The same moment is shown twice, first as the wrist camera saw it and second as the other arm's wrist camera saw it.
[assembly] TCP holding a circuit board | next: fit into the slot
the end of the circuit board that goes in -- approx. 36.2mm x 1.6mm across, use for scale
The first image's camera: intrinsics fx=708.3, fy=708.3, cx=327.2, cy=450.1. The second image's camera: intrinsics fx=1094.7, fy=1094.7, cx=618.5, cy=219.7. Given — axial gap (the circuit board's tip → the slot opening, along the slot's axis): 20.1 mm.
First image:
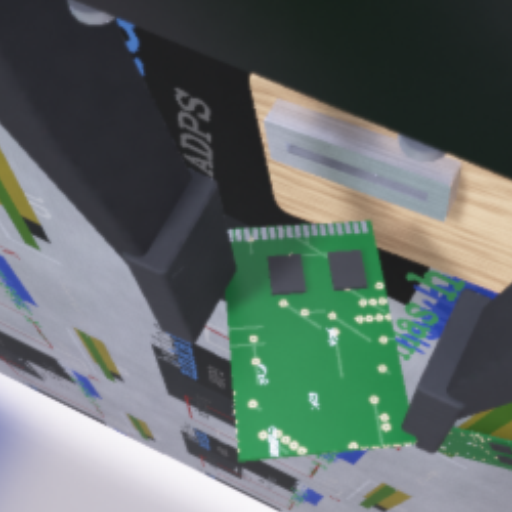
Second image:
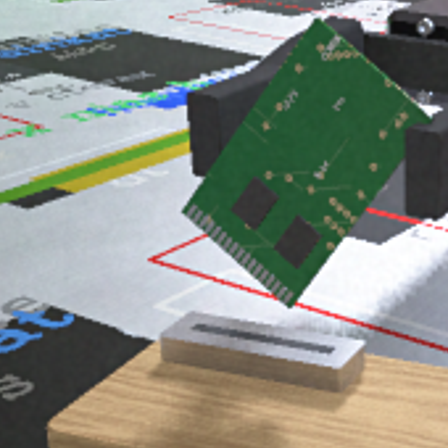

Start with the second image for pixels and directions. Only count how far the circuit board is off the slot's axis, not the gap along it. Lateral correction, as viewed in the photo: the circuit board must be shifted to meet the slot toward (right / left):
Right
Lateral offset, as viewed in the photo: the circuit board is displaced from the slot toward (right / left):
Left
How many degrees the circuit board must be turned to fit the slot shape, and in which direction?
5° counterclockwise
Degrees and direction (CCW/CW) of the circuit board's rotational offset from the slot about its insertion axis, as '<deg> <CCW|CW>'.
5 CW
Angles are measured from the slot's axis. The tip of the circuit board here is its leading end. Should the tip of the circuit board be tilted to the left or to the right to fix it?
The tip should be tilted to the right.
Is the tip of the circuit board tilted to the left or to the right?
The tip is tilted to the left.
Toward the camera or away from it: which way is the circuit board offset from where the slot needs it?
Away
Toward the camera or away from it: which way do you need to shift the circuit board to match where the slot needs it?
Toward
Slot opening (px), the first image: [355, 171]
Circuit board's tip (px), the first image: [296, 226]
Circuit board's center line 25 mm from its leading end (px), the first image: [308, 310]
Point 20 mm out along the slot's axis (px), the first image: [319, 237]
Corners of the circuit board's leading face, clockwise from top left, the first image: [220, 229], [371, 219], [370, 224], [220, 234]
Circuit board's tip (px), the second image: [236, 260]
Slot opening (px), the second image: [262, 338]
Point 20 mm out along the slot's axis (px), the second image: [257, 265]
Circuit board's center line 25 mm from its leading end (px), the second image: [291, 183]
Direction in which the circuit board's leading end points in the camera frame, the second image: [-0.62, 0.74, 0.27]
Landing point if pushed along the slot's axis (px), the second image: [241, 333]
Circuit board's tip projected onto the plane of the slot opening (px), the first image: [332, 161]
